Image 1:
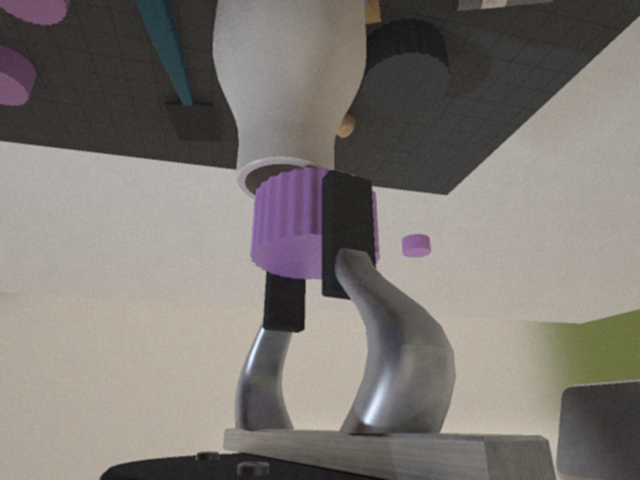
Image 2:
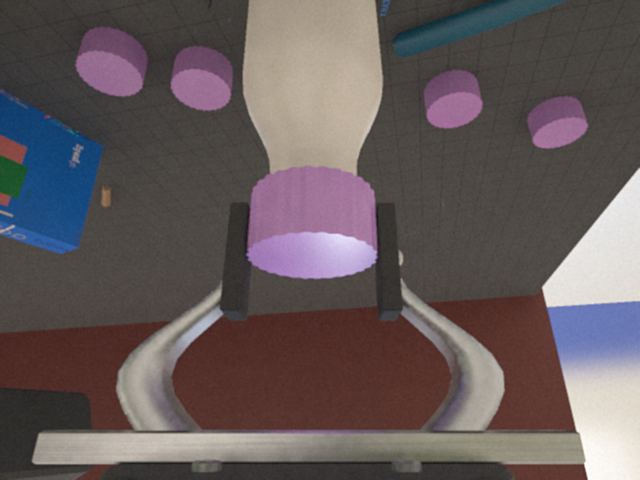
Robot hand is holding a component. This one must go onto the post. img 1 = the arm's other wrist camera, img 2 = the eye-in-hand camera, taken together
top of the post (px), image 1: [285, 185]
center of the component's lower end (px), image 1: [315, 200]
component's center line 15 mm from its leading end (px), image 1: [315, 253]
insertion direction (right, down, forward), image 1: [0.00, -0.92, 0.40]
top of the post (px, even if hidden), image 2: [313, 206]
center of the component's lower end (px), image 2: [313, 199]
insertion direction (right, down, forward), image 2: [-0.02, -0.91, 0.42]
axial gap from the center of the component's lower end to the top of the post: 2.5 mm
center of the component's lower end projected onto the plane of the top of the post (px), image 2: [313, 190]
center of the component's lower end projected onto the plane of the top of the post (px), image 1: [315, 192]
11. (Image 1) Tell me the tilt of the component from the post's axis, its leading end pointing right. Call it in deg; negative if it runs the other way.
0
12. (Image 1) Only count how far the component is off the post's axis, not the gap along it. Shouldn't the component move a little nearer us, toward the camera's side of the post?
Yes
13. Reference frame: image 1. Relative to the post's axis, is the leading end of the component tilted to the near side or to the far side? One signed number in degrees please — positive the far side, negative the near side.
+1
